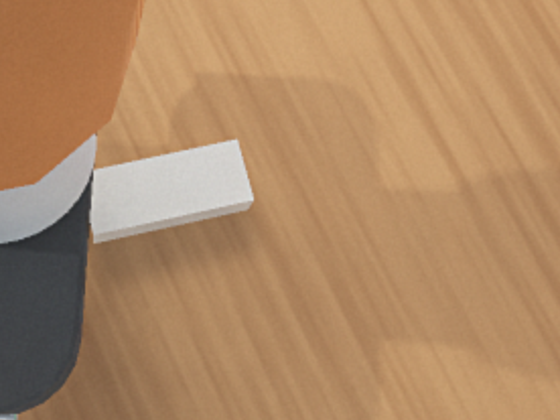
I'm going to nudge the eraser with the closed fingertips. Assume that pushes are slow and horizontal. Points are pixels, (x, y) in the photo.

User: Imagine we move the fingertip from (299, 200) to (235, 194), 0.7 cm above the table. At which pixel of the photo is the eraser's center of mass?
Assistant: (165, 191)

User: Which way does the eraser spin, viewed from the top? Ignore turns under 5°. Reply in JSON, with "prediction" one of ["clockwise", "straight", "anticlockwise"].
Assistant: {"prediction": "straight"}
